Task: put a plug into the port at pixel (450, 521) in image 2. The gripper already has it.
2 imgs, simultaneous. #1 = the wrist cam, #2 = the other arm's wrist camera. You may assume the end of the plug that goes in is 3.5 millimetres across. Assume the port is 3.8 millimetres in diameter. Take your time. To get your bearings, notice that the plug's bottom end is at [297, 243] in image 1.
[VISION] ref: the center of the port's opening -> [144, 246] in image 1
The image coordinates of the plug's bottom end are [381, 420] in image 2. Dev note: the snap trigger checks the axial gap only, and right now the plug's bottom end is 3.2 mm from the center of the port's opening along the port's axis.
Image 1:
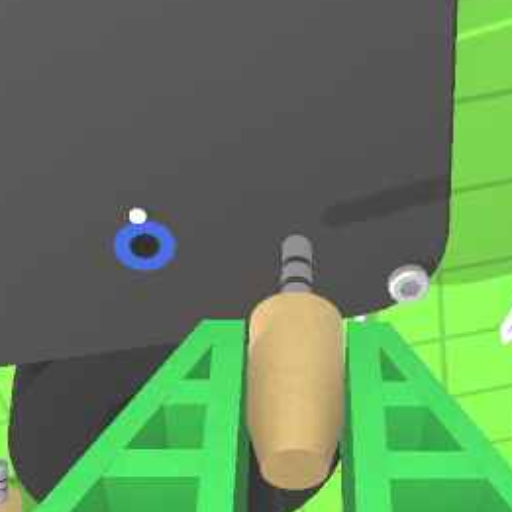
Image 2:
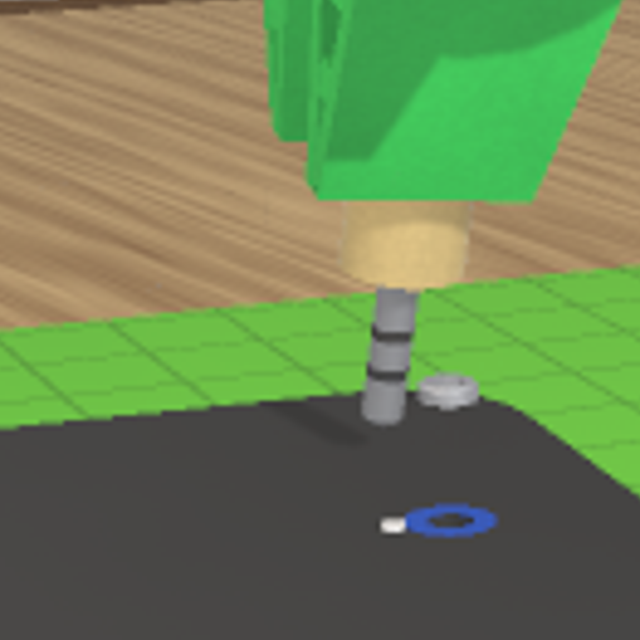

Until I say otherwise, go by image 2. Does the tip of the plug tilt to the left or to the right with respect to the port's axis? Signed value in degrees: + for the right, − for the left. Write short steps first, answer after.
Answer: Tip at [381, 420]
10 mm back along its center line: [395, 311]
If it were straight, that would be at [384, 306]
The difference has a component of 11.5 px to the right
At about 12.06 px/mm, that's 11.5 / 12.06 = 1.0 mm
Its rear end leans asin(1.0 / 10) = 6° that way, so its tip points to the left
So: -6
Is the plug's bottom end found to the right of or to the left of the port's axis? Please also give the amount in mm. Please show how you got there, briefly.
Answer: Tip at [381, 420], port at [450, 521]
Gap along the axis ≈ 3.2 mm
Pushed straight in, it lands at [380, 456]
Its miss has a component of 71.4 px to the left
Scale that way ≈ 12.31 px/mm
Offset = 71.4 / 12.31 = 5.8 mm
So: left, 5.8 mm
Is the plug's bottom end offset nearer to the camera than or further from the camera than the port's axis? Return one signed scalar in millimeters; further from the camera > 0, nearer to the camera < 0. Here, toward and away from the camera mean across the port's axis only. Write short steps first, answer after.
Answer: Image 2: tip at [381, 420], port at [450, 521]
Image 1: tip at [297, 243], port at [144, 246]
Let g be the gap along the axis, d the offset away from image 2's camera, and s the offset to the right in image 2
s ≈ -5.8 mm
In image 2 it looks 8.5 mm out along the axis: 0.95 g + 0.32 d = 8.5
In image 1 it looks 18.3 mm across the axis (right is positive): 0.98 d - 0.18 s = 18.3
Solving: g = 3.0 mm, d = 17.6 mm
So: 17.6
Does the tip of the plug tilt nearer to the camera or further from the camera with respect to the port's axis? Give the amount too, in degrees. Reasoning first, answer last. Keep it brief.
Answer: If it were straight, the plug would be seen about 73° from end-on
It's seen about 67° from end-on
Its rear end leans 73 - 67 = 6° nearer to the camera, so its tip points further from the camera
So: further, 6°
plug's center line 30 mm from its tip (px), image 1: [295, 437]
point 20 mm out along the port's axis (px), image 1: [148, 357]
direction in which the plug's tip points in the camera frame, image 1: [-0.01, -0.76, 0.65]
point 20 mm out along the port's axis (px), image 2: [457, 279]
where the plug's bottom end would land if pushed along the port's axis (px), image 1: [293, 228]
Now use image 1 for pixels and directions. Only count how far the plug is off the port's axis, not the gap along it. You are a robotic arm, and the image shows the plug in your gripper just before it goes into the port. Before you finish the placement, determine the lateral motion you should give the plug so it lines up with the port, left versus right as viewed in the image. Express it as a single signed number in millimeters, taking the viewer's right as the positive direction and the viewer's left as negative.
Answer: -18.5 mm
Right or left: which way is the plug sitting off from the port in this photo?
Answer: right
